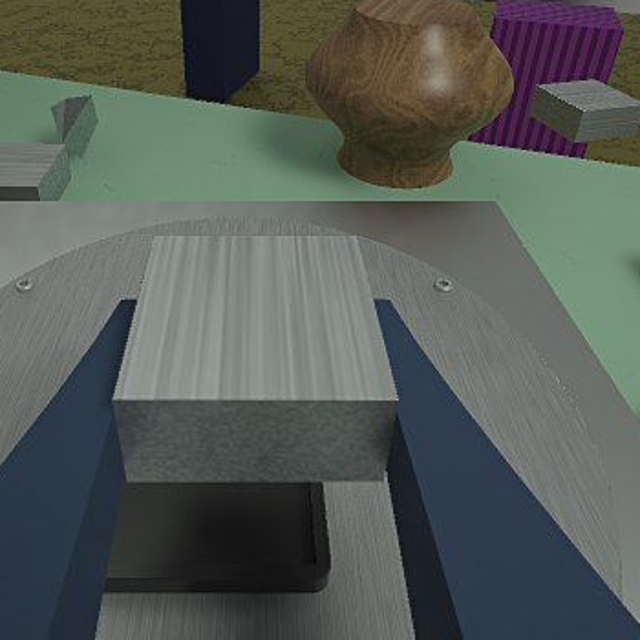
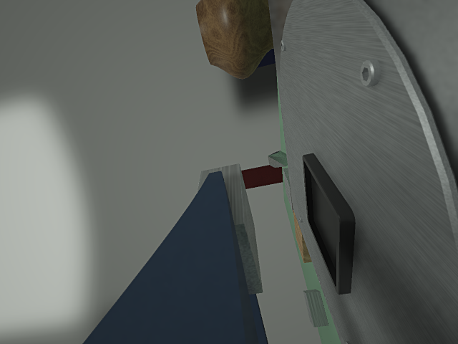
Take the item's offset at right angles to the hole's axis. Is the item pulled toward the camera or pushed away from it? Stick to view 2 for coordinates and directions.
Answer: pulled

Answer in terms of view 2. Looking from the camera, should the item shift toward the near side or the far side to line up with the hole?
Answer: Far side

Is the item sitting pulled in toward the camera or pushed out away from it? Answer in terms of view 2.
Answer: Pulled in toward the camera, 10.9 mm.

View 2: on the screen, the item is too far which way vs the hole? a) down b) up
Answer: b

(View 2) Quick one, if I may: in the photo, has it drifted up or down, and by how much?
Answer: Up, 3.8 mm

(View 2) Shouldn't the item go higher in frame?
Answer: No
